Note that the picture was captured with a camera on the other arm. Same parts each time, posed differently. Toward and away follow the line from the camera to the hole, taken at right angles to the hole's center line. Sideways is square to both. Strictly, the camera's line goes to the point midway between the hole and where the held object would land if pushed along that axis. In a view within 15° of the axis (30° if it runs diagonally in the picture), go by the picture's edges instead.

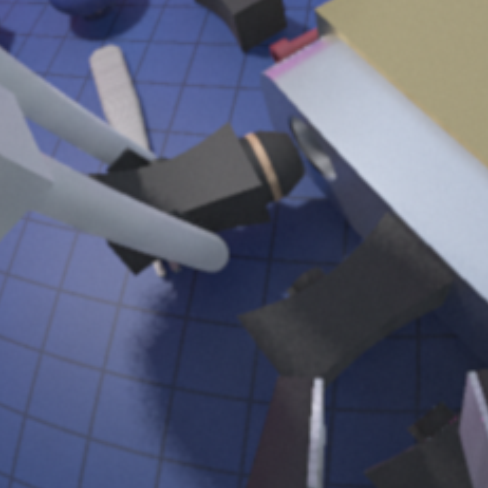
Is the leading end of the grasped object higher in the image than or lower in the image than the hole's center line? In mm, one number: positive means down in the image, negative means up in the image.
-1

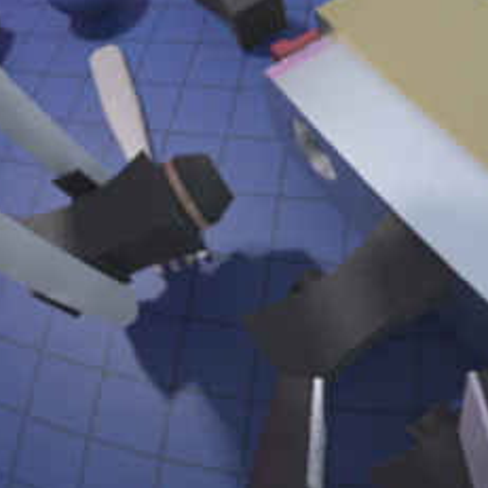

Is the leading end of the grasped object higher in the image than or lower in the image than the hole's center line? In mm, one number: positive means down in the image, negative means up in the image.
-7

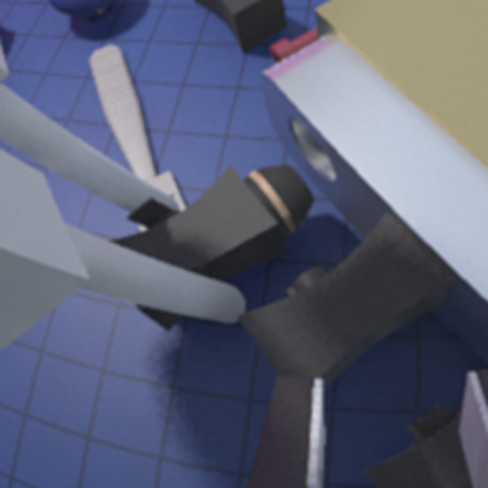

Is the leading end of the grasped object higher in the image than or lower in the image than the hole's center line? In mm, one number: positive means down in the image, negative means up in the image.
7
